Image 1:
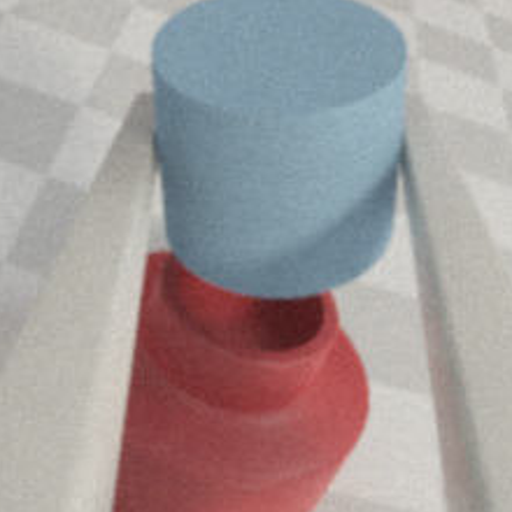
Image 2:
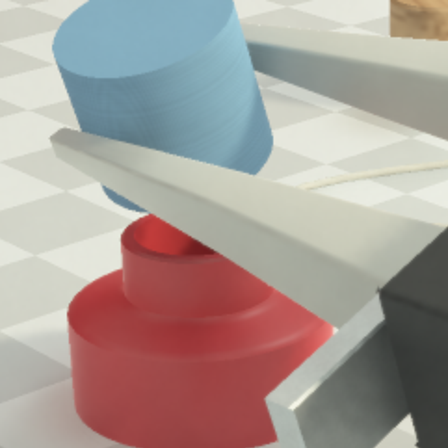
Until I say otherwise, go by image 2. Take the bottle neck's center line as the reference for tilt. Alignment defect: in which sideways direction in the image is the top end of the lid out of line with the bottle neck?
Left
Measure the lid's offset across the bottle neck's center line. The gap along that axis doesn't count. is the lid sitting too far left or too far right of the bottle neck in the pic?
too far left
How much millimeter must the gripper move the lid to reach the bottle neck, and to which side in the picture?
1 mm to the right
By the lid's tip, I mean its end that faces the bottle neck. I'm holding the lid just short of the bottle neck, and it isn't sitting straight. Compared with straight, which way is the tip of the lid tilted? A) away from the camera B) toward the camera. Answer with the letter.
A
